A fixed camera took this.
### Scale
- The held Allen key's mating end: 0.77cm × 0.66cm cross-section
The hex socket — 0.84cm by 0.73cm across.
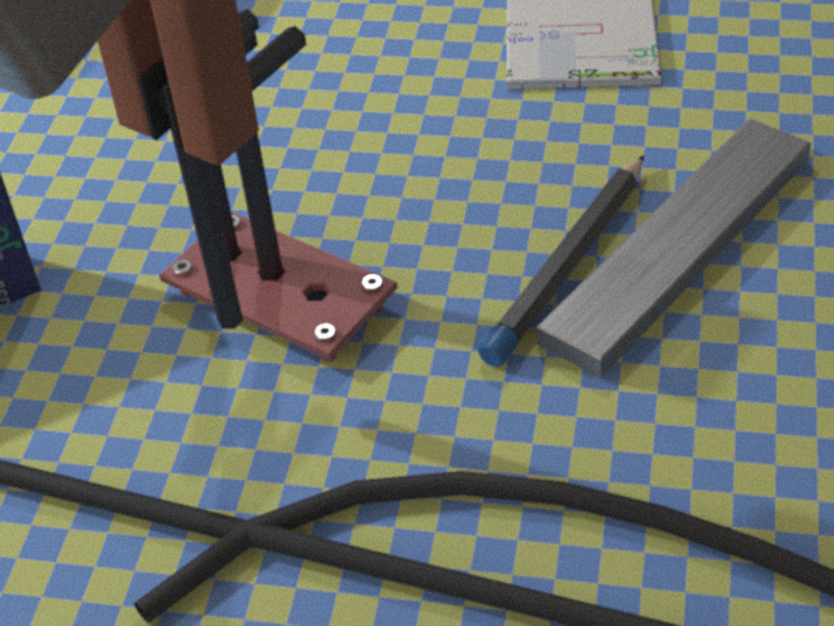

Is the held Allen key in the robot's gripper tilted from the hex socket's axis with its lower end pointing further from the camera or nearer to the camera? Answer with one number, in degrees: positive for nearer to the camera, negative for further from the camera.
0.6
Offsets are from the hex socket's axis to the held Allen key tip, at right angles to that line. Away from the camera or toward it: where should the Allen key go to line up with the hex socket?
Away from it
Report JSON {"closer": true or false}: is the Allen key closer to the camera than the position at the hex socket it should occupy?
{"closer": true}
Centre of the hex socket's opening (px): (316, 291)
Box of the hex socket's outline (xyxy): [303, 283, 329, 300]
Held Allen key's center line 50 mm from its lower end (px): (199, 188)
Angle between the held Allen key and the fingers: 1.0°
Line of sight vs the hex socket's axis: 46.2°
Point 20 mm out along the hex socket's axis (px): (308, 244)
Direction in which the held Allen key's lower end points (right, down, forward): [0.08, 0.71, 0.70]
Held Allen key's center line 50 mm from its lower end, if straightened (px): (200, 189)
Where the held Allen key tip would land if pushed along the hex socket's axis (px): (241, 367)
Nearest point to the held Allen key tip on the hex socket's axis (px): (308, 245)
